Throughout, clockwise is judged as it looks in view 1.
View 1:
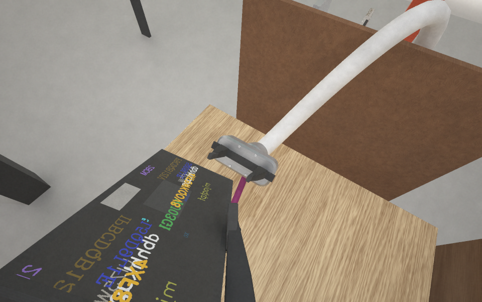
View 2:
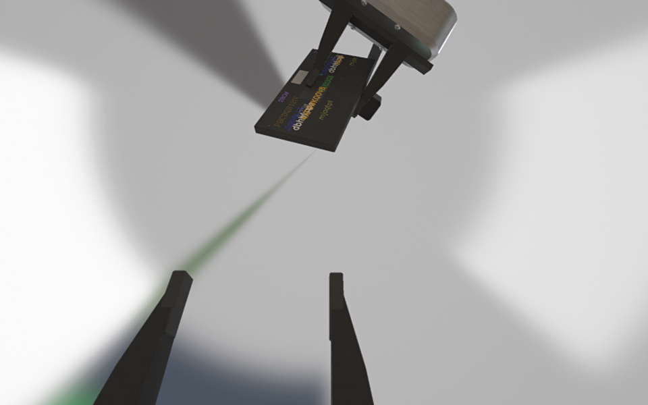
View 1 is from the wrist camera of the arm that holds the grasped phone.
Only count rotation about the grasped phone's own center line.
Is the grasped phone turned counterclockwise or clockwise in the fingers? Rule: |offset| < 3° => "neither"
Clockwise
